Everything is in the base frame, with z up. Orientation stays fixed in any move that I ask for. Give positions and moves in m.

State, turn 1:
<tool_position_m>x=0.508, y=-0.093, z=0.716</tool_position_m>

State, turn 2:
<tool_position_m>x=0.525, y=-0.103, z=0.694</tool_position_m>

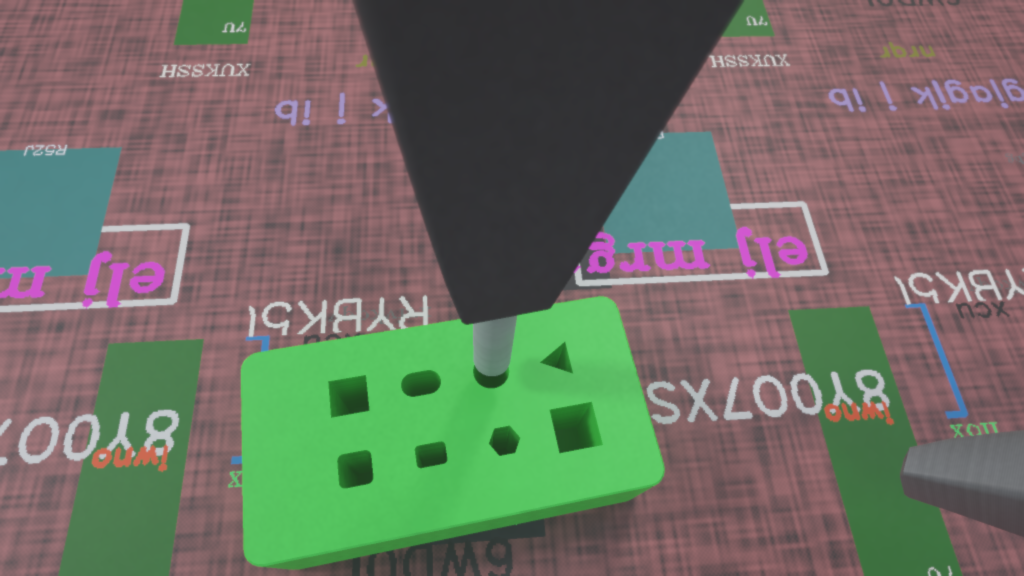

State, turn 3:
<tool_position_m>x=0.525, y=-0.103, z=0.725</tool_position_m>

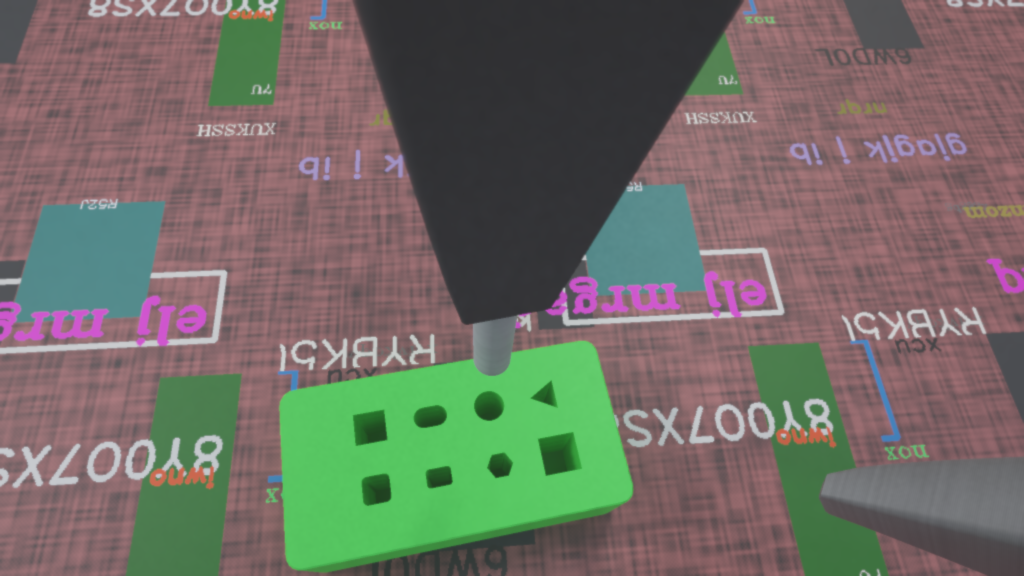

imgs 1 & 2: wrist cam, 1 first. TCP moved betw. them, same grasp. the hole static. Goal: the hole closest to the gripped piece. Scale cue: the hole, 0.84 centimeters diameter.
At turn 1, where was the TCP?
x=0.508, y=-0.093, z=0.716
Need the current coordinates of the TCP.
x=0.525, y=-0.103, z=0.725
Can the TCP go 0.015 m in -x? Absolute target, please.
x=0.510, y=-0.103, z=0.725
